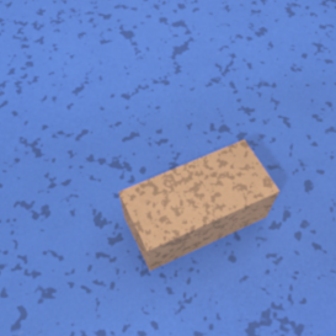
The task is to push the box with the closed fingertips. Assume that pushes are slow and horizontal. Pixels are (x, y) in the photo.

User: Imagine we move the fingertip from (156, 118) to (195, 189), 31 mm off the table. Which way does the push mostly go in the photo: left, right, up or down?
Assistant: down

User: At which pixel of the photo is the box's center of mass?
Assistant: (197, 205)

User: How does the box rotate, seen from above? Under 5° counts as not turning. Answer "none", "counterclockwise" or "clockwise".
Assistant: none
